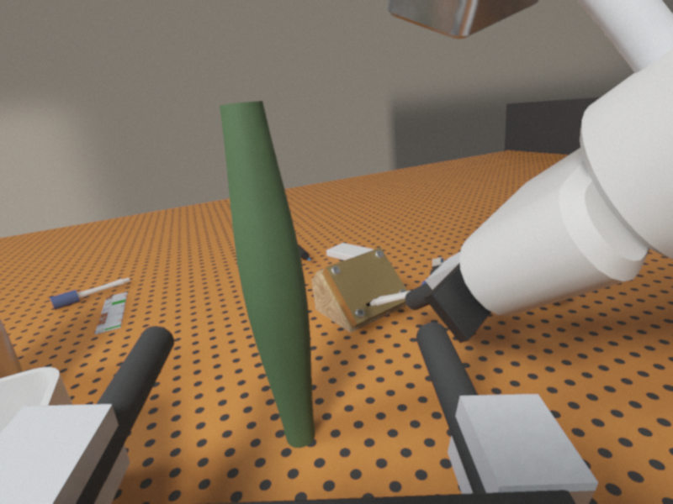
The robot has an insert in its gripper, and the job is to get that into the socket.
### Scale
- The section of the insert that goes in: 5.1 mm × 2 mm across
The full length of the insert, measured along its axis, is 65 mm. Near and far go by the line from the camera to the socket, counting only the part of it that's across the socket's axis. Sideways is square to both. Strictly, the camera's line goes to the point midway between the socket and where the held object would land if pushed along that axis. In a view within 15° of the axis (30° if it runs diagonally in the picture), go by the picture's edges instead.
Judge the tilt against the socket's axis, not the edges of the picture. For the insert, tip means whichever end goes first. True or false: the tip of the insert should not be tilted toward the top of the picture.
True
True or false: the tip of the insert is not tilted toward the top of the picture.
False
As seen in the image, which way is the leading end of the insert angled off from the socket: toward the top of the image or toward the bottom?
top
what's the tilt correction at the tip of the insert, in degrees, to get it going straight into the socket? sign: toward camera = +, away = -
-10.8°
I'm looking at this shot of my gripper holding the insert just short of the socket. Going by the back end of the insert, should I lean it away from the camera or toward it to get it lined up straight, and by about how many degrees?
Toward the camera, 10.8°
